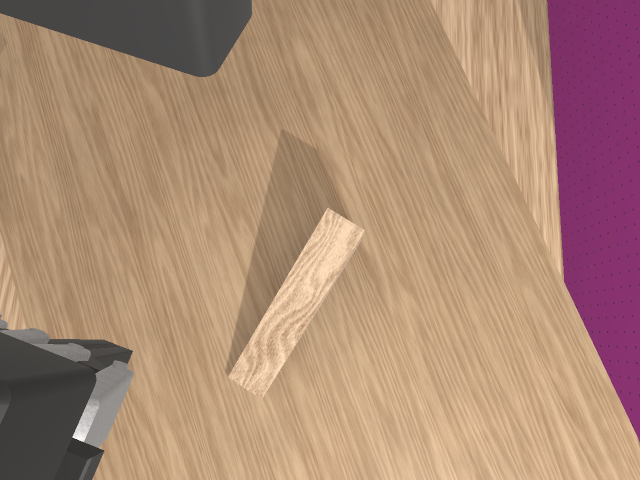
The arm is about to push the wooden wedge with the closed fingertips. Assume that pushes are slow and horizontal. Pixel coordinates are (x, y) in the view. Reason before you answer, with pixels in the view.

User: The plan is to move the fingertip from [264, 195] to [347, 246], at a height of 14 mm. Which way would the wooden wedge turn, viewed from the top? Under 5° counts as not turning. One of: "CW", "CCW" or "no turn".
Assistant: Center of mass: [309, 284]
Looking along the push, its line passes 34 mm left of the center of mass.
Pushing on the left turns it clockwise.
Answer: CW
